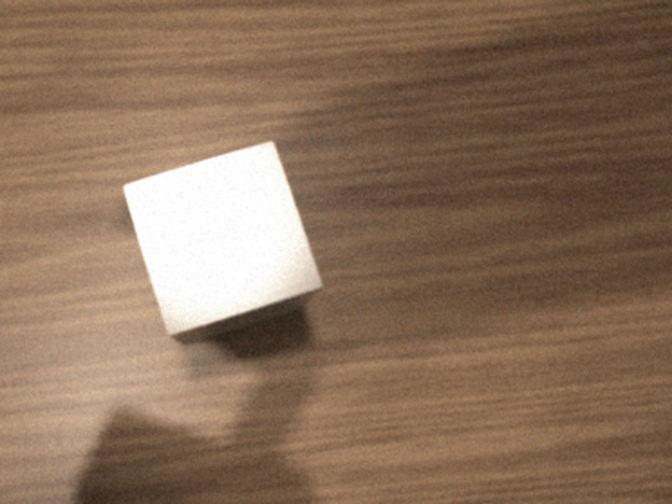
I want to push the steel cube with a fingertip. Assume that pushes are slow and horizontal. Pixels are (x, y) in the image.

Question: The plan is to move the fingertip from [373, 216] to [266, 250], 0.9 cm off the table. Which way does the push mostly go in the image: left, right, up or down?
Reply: left

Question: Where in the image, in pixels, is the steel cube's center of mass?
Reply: [224, 253]

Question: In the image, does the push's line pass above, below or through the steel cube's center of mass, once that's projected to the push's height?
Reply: Through it

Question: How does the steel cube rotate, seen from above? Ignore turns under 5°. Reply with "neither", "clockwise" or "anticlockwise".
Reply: neither
